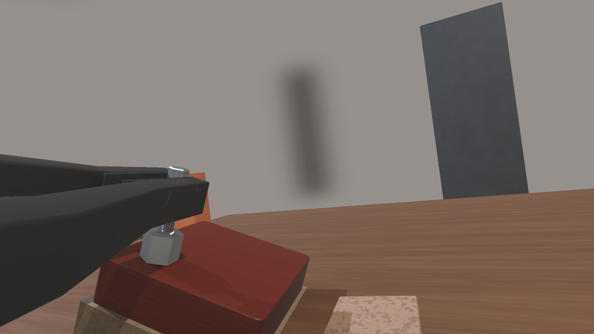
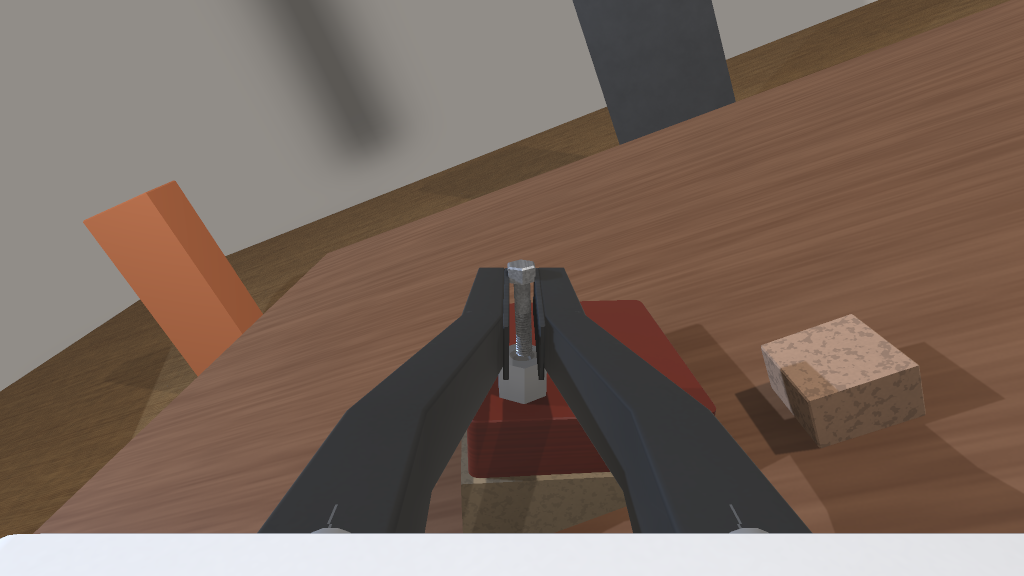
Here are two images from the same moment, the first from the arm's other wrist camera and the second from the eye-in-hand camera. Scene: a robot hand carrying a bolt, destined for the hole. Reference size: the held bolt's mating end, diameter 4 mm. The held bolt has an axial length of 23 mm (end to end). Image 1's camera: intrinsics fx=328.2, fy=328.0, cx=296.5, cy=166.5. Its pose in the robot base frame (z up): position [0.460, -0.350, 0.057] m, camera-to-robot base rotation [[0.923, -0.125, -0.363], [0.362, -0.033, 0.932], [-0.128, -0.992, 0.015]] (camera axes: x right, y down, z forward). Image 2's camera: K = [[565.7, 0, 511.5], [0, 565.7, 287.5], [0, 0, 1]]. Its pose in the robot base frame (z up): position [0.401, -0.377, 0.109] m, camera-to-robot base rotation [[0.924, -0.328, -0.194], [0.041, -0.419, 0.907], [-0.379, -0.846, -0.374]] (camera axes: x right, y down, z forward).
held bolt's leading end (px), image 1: (167, 231)
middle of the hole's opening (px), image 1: (165, 231)
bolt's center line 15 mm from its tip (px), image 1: (175, 190)
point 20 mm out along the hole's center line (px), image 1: (177, 177)
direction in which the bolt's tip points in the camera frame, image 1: [-0.21, 0.98, 0.06]
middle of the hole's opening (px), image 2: (522, 354)
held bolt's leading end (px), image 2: (524, 353)
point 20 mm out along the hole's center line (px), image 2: (522, 278)
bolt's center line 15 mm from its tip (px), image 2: (522, 297)
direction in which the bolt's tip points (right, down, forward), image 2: [0.04, 0.93, 0.37]
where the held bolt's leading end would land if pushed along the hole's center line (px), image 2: (524, 354)
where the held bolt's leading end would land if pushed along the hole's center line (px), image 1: (167, 232)
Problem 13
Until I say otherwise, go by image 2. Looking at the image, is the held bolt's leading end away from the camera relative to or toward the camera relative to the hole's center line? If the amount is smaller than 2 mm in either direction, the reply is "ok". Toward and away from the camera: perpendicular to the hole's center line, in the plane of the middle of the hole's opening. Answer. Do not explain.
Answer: ok
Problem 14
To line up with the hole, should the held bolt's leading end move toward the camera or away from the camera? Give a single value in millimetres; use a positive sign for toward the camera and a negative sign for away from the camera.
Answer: 0.4
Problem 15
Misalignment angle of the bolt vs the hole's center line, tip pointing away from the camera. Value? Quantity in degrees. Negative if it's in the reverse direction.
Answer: 0
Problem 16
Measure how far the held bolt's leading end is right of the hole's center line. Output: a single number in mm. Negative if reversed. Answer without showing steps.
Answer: 0.6
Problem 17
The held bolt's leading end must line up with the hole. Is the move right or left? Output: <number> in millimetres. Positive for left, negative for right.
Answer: 0.6
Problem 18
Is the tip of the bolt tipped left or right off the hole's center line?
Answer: right
